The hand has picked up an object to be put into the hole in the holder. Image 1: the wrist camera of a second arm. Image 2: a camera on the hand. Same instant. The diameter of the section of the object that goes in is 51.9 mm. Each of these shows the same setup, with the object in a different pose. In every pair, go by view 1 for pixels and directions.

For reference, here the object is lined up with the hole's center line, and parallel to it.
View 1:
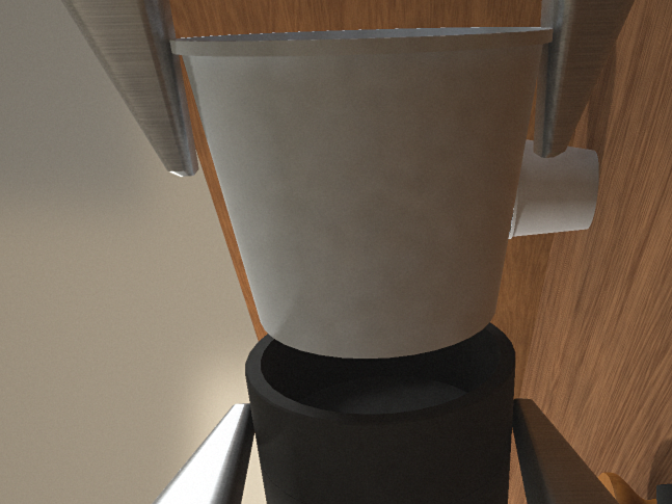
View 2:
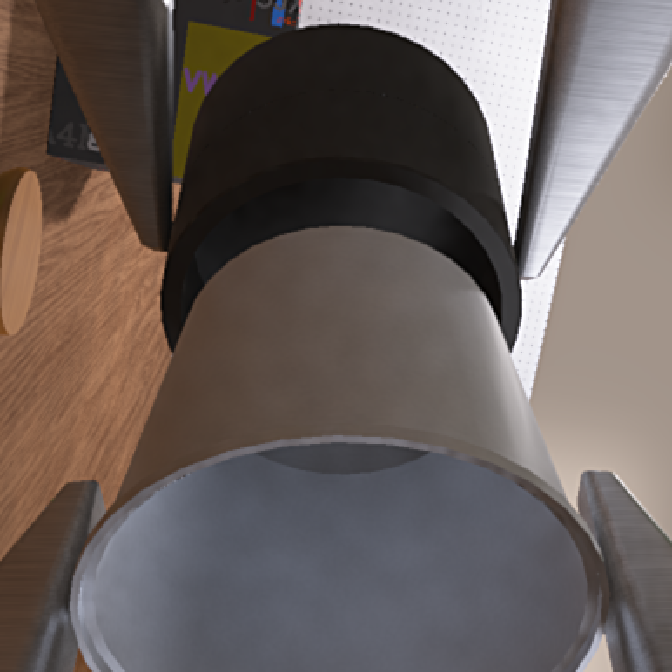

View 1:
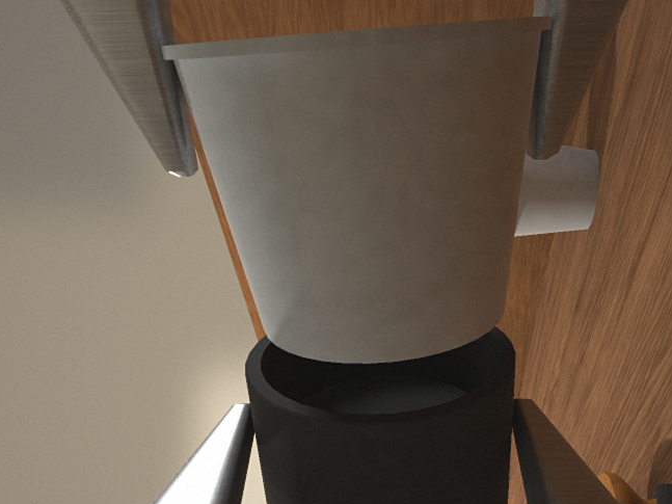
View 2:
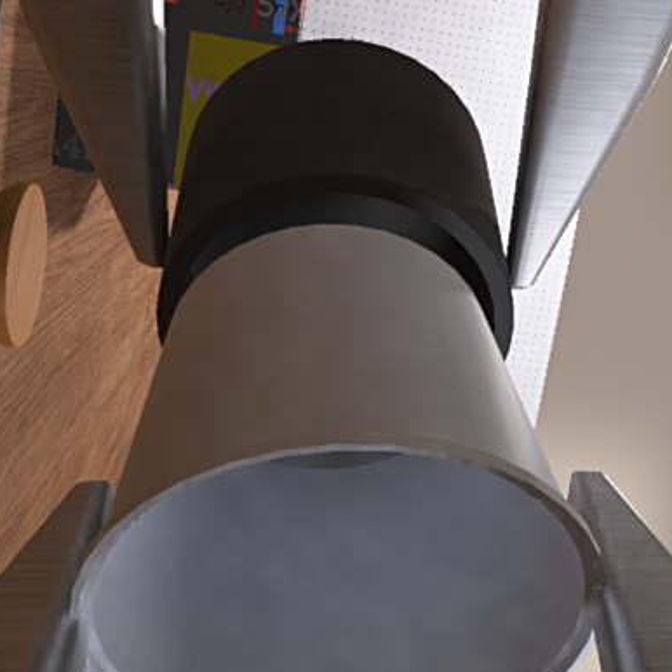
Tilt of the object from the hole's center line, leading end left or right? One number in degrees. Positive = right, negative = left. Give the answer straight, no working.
2

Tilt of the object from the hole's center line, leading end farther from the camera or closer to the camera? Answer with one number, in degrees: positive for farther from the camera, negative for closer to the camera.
-1

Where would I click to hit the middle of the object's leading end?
(384, 309)

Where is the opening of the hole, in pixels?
(381, 351)

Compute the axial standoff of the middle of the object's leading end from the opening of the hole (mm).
12 mm
